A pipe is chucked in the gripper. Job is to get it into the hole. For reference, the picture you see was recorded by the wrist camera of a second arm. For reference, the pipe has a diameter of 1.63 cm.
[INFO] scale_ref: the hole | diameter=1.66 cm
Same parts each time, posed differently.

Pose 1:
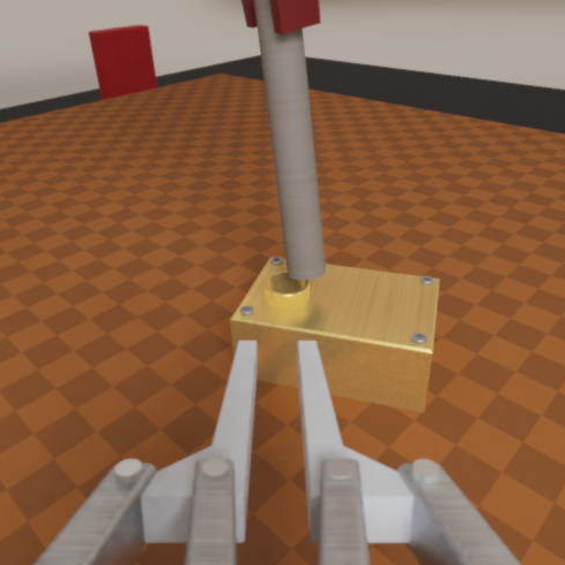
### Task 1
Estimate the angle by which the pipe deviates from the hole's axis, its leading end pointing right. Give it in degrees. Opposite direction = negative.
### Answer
5.2

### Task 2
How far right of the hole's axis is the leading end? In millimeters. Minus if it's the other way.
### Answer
8.7

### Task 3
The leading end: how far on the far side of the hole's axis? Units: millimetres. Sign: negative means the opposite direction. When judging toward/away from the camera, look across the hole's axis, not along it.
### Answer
0.5
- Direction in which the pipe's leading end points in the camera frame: [0.12, 0.93, 0.33]
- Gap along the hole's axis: 4.5 mm

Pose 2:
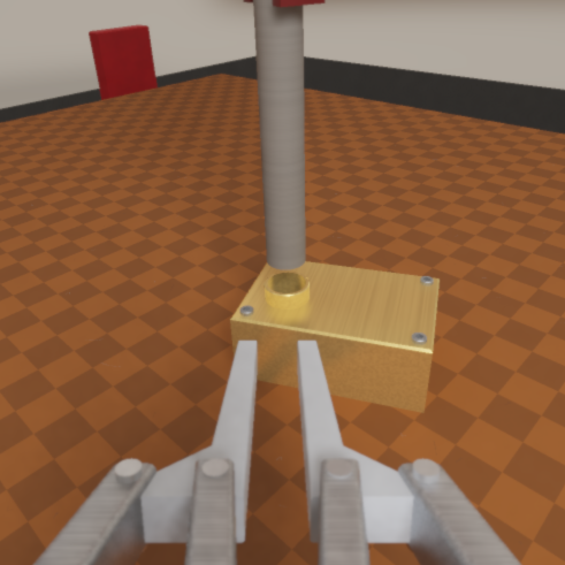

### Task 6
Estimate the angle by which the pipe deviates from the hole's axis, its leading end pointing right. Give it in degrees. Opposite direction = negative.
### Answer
0.0

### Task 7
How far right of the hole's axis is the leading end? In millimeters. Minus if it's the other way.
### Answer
0.0

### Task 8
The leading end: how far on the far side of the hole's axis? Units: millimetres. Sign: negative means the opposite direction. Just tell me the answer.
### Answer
0.0
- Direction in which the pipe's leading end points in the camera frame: [0.03, 0.86, 0.50]
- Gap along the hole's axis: 11.4 mm

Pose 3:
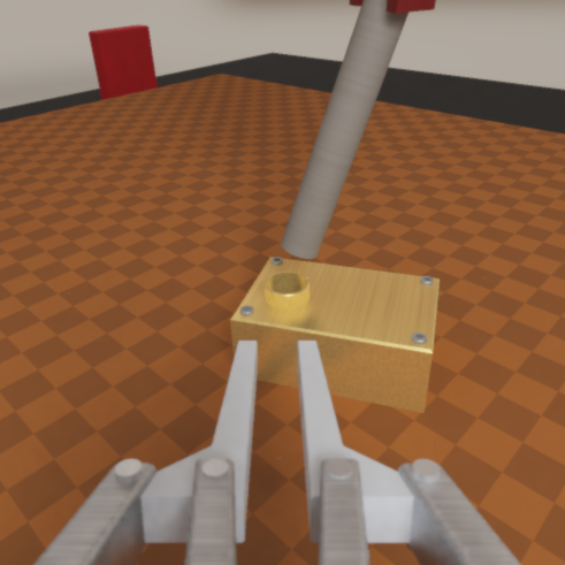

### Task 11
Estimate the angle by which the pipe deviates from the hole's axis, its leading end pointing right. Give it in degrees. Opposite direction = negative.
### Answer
-19.0

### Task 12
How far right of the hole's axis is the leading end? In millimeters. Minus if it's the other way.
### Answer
5.5

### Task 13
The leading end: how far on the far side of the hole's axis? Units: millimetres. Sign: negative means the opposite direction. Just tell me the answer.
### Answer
4.5
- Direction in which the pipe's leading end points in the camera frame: [-0.29, 0.86, 0.42]
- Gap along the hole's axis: 13.9 mm

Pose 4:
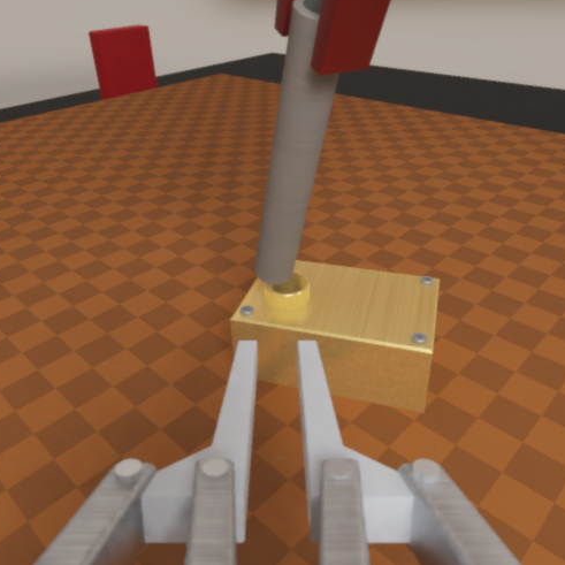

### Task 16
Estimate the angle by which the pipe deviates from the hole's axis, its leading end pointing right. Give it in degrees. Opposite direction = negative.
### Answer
-8.9

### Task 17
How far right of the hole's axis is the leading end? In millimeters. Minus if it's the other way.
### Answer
-5.4

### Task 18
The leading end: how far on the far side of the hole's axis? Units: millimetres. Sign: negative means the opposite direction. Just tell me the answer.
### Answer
-1.8
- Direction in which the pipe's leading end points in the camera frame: [-0.13, 0.66, 0.74]
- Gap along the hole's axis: 7.8 mm

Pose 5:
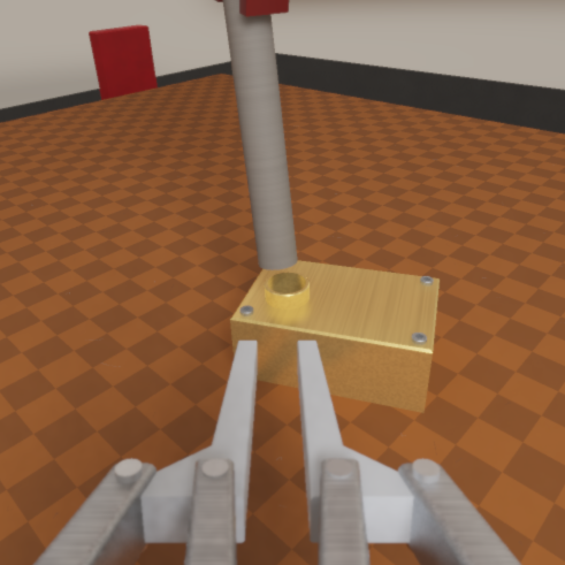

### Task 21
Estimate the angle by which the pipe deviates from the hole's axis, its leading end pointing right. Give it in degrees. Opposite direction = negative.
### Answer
4.5

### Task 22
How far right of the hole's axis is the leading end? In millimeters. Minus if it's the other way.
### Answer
-3.4

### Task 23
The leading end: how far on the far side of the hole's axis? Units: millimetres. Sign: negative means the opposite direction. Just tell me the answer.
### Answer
-1.2
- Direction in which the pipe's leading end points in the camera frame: [0.11, 0.93, 0.36]
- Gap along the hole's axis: 11.0 mm

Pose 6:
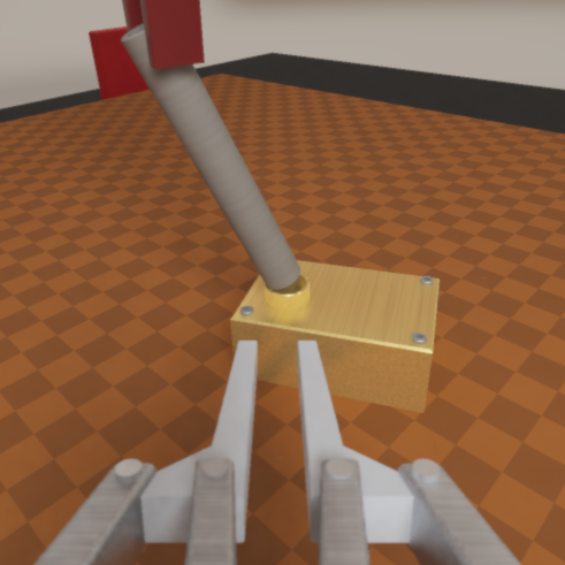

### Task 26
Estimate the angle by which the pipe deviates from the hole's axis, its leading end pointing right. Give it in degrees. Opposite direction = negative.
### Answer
21.9

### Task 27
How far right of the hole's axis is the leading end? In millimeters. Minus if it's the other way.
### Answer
-1.6

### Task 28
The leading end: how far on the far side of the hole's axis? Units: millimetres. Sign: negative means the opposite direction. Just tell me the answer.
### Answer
-0.7
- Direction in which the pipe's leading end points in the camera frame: [0.40, 0.73, 0.55]
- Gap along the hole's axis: 4.0 mm

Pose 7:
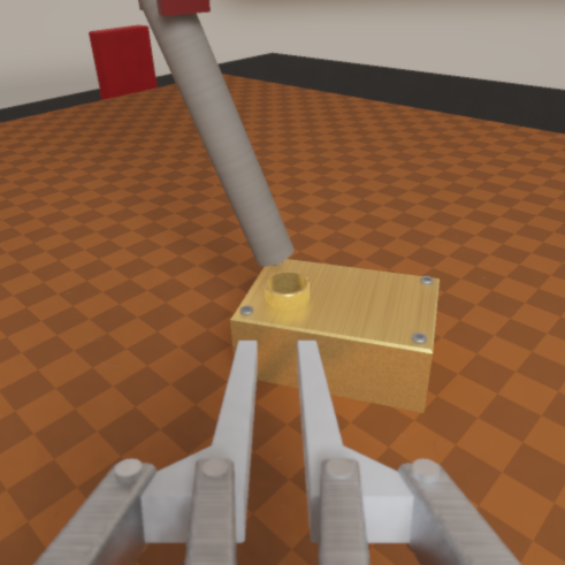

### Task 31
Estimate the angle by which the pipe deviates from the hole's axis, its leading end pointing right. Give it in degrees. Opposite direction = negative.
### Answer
19.2

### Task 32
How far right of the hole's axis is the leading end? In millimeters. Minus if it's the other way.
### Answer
-4.4

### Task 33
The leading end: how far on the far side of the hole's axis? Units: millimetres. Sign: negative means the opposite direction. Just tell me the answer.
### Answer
-2.3
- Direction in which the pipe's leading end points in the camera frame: [0.36, 0.84, 0.41]
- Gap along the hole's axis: 15.0 mm
